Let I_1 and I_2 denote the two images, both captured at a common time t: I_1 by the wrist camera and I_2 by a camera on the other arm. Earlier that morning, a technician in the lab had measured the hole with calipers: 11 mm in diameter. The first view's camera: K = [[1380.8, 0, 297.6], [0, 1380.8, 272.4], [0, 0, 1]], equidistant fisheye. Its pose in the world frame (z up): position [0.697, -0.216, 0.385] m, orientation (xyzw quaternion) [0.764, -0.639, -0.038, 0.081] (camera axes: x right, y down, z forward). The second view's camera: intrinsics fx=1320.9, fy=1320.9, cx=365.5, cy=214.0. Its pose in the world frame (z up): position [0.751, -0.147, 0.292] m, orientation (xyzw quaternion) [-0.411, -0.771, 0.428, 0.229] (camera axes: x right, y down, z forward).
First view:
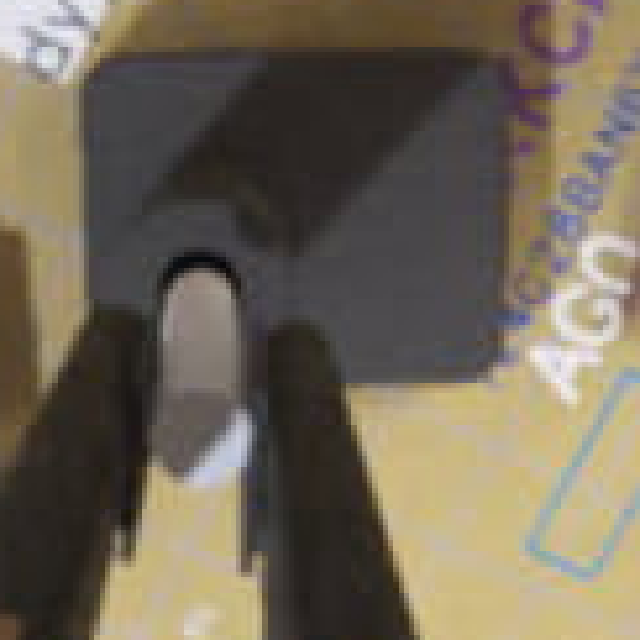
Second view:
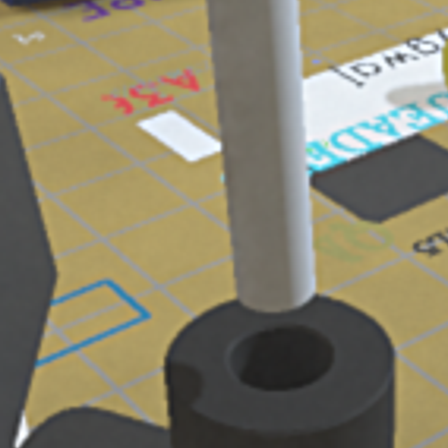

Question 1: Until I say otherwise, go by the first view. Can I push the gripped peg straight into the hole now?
Yes. It's lined up and straight, so guide it straight in.
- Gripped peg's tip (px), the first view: (200, 302)
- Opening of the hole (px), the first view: (200, 289)
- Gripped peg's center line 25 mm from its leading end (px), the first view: (200, 342)
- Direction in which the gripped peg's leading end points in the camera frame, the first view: [-0.07, -0.15, 0.99]
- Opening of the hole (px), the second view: (280, 355)
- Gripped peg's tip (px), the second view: (275, 288)
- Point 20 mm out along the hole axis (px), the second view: (273, 195)
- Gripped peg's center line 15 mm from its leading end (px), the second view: (265, 162)
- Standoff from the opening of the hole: 8.8 mm
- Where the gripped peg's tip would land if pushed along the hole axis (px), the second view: (278, 355)
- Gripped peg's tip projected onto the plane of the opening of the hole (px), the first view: (201, 289)
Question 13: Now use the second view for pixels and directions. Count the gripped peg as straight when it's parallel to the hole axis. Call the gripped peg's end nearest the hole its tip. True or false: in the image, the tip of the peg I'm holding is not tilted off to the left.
True
